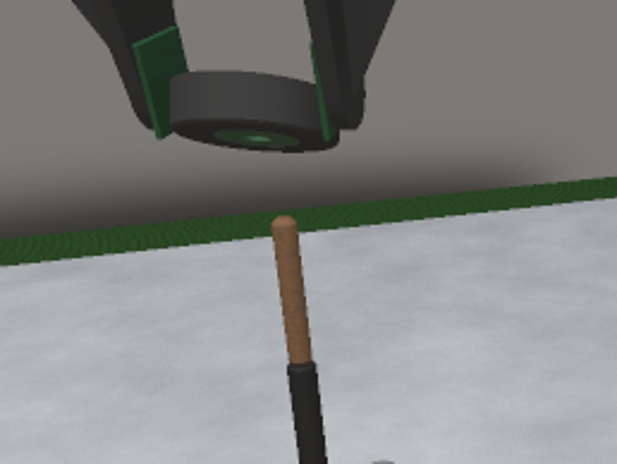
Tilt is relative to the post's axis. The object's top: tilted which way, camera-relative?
Away from the camera.
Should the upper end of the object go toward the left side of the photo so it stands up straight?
Yes
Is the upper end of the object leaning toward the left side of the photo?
No
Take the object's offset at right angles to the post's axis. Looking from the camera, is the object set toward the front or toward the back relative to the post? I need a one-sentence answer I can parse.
It is set toward the back.
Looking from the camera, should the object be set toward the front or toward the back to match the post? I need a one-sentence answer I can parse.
It should be set toward the front.
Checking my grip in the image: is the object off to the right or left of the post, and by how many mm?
Left, 4.0 mm
